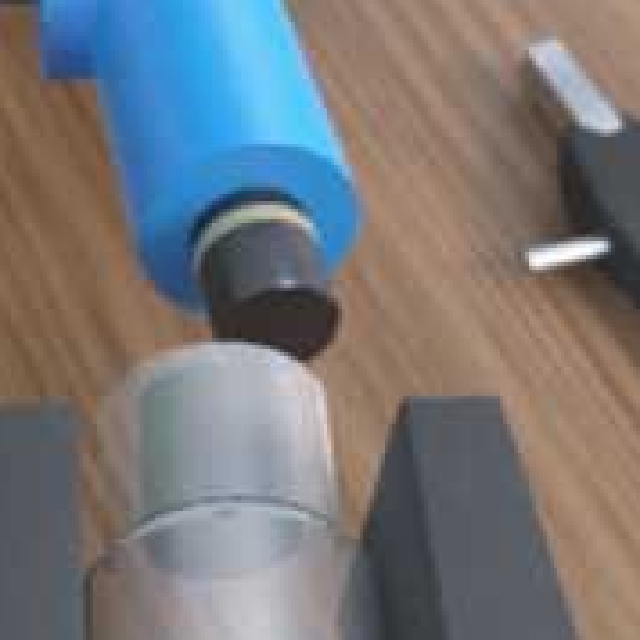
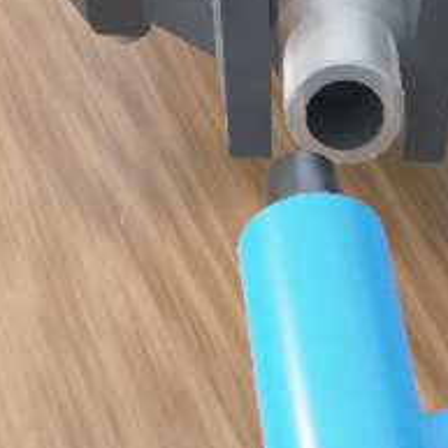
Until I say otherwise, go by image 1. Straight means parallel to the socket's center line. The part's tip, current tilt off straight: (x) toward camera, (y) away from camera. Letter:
x

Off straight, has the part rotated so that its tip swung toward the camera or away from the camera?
Toward the camera

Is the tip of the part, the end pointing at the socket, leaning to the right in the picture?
Yes

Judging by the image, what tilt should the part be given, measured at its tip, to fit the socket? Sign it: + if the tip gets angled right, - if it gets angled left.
-7.5°

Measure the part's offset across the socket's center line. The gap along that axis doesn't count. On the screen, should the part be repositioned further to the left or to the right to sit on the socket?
It should be repositioned further to the left.

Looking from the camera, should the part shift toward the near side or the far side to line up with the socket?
Near side

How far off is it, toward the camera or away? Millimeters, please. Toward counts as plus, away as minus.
-3.2 mm

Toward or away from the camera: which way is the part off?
Away from the camera
